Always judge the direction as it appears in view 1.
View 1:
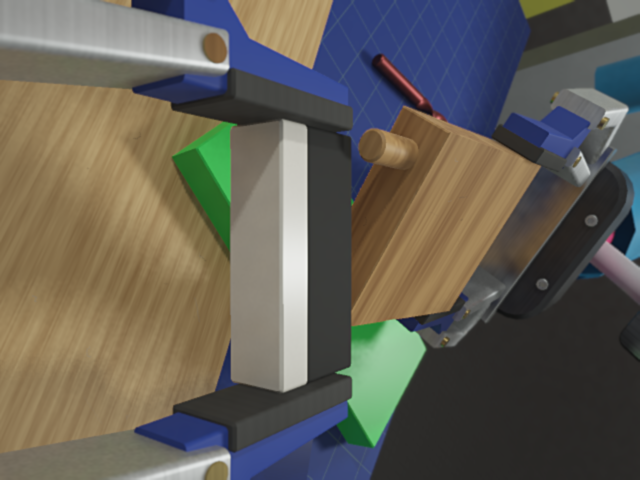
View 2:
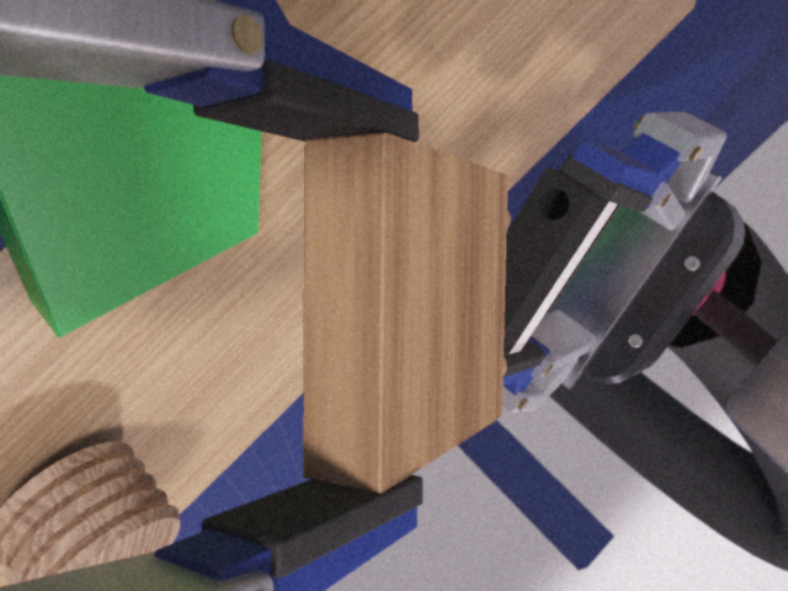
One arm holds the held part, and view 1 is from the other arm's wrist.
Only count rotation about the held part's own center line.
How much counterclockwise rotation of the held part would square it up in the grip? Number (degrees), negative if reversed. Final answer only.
-2
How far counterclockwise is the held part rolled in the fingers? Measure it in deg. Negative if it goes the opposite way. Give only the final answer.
2
